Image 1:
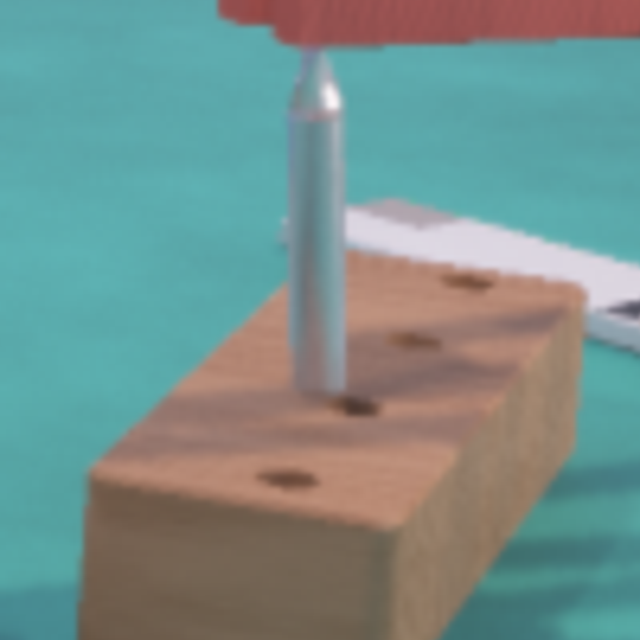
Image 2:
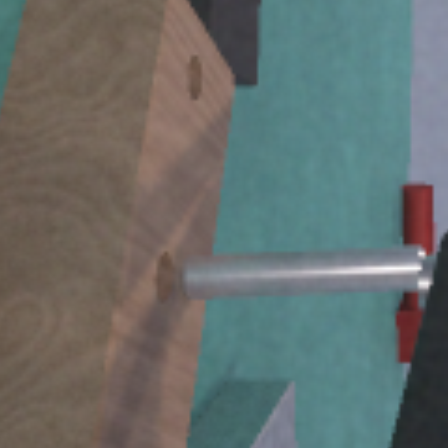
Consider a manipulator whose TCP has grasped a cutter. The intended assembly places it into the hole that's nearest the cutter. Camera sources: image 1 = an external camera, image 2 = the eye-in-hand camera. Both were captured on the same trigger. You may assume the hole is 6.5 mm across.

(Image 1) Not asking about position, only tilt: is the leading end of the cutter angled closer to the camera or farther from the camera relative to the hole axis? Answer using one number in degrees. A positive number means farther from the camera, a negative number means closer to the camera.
+4

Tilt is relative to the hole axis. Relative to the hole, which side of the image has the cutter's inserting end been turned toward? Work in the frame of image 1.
Right

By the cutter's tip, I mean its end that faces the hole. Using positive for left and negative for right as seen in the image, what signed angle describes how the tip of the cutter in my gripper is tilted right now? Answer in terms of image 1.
-5°
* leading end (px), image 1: (318, 390)
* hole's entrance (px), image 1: (353, 406)
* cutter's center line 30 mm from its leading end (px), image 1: (314, 122)
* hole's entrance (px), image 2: (164, 277)
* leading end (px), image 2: (184, 277)
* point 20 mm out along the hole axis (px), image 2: (318, 280)
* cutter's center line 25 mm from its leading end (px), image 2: (374, 269)
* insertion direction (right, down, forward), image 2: [-1.00, 0.00, 0.08]
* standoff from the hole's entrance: 1.4 mm
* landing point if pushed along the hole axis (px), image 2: (174, 277)
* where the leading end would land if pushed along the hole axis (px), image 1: (317, 403)

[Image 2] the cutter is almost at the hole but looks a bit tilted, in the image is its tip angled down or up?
its tip is angled down.
